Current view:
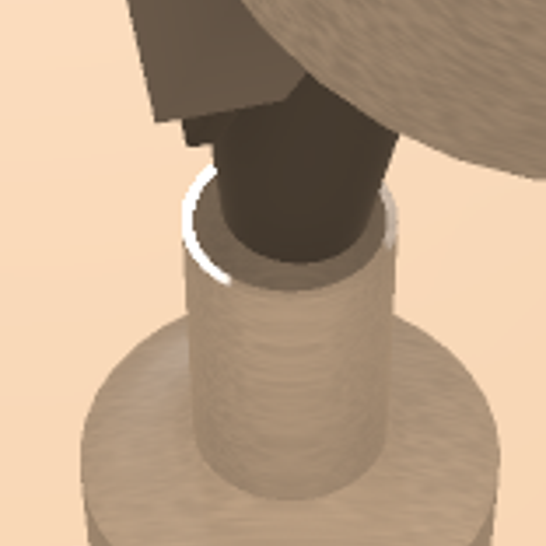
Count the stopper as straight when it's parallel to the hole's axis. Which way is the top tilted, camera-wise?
Toward the camera.
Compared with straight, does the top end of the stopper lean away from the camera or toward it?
toward
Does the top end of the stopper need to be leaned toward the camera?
No
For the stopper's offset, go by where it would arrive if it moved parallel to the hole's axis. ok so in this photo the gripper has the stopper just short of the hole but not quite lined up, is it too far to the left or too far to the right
too far to the right
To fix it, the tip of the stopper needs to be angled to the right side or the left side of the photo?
It needs to be angled to the right side.
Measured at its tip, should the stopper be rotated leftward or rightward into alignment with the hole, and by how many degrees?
Rightward, 3°
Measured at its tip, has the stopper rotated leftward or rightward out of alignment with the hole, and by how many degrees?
Leftward, 3°
